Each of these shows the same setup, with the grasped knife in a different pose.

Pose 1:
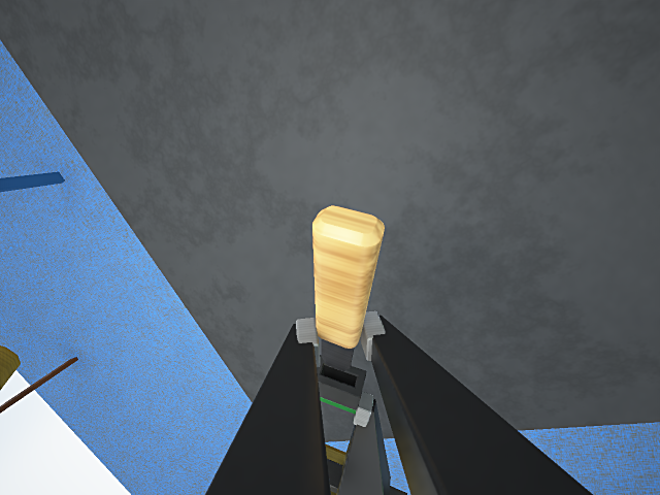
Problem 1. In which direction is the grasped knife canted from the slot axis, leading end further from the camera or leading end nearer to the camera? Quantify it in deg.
0 deg
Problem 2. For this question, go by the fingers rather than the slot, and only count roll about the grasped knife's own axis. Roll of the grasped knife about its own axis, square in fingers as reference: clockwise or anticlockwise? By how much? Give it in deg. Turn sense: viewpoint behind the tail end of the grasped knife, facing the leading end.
Clockwise, 29 deg

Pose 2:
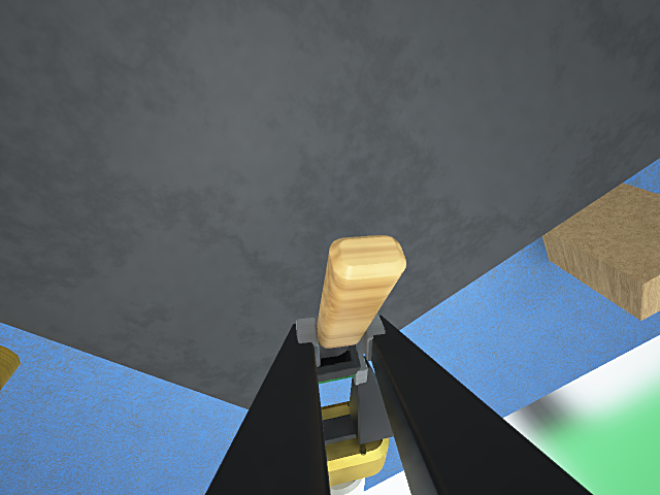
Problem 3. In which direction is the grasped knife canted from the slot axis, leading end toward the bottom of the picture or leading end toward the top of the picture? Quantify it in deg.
Down, 1 deg
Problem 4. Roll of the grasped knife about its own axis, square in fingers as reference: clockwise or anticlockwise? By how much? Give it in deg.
Anticlockwise, 2 deg

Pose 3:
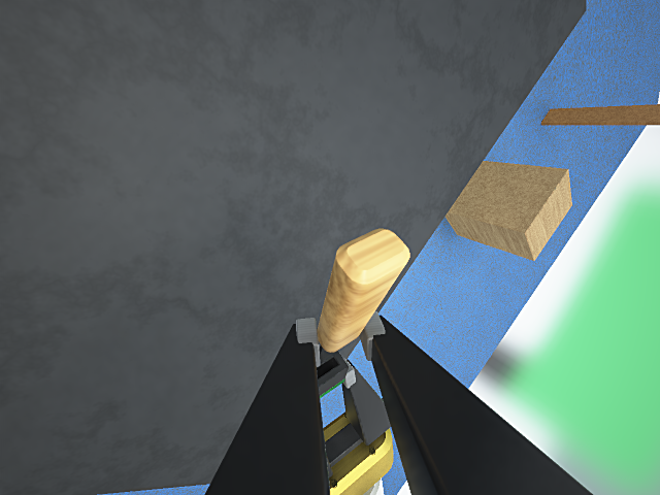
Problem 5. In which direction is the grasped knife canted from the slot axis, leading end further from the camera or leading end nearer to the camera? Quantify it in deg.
Further, 5 deg
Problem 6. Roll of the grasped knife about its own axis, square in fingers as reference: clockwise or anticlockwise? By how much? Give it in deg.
Anticlockwise, 26 deg
